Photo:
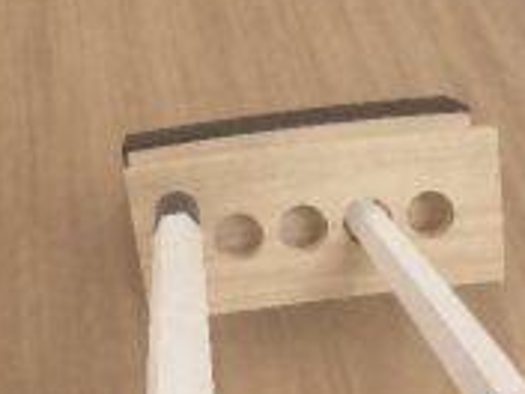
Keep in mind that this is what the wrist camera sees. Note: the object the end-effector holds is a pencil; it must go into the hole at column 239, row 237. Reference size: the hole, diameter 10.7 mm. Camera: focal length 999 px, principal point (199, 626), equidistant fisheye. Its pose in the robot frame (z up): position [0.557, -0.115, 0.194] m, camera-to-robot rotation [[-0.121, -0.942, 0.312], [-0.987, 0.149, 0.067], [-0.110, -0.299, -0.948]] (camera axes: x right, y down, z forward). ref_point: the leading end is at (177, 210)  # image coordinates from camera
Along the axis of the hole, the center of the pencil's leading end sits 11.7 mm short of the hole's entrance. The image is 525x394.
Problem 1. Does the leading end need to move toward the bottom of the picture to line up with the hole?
Yes

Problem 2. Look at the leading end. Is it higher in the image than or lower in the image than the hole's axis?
Higher

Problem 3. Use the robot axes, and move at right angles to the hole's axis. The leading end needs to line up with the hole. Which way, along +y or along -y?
-y

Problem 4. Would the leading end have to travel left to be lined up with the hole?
No

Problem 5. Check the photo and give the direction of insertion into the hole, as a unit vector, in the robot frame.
[0.81, -0.01, -0.58]

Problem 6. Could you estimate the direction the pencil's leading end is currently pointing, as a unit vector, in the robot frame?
[0.86, -0.03, -0.50]

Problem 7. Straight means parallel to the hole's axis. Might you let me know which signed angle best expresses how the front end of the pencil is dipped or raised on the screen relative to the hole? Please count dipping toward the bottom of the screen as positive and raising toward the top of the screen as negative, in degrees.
-5.4°

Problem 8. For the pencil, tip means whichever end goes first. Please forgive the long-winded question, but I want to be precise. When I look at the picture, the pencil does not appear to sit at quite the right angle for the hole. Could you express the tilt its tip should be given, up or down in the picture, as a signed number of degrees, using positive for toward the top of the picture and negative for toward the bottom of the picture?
-5.4°
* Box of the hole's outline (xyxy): [213, 213, 264, 261]
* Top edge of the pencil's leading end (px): (177, 194)
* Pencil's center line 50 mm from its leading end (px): (178, 310)
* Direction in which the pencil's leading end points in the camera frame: [-0.02, -0.67, 0.75]
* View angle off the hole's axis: 14.5°
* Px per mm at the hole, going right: 4.8
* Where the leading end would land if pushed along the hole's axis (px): (176, 198)
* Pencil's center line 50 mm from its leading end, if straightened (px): (178, 281)
